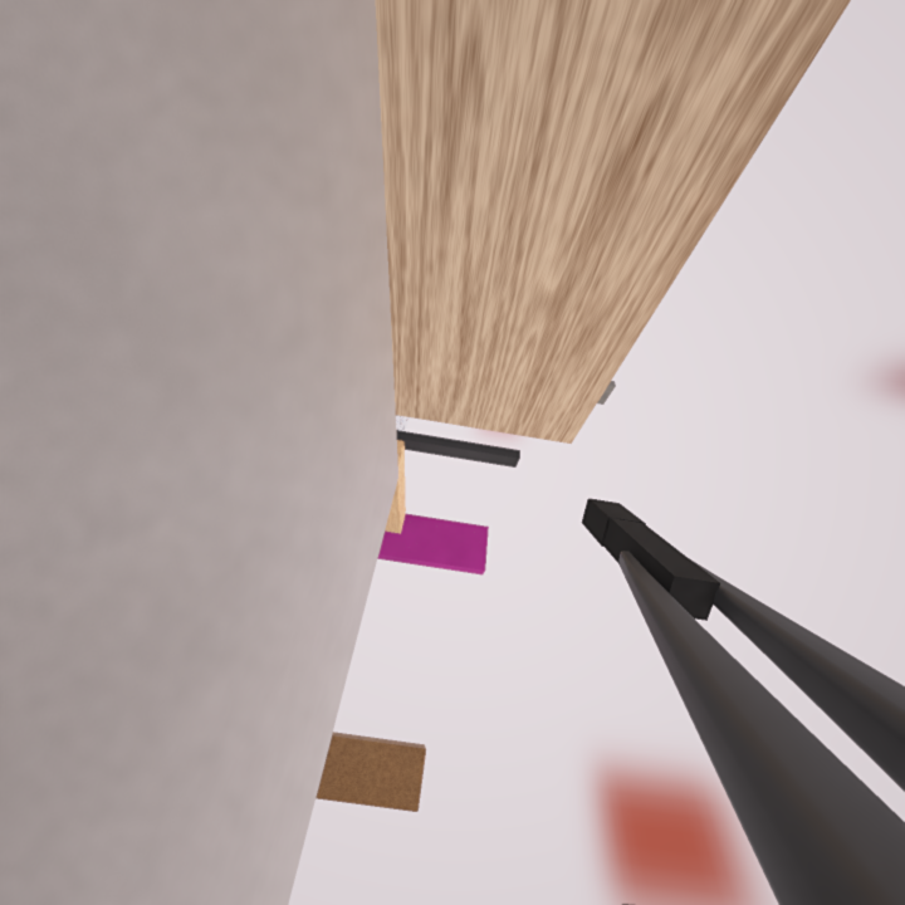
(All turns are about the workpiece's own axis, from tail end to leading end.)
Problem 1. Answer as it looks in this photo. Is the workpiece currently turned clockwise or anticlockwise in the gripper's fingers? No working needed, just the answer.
clockwise
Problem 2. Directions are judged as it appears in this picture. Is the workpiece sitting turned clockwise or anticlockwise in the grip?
clockwise
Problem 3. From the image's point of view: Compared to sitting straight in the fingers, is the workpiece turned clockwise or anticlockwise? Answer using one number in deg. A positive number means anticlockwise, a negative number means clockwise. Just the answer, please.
-7
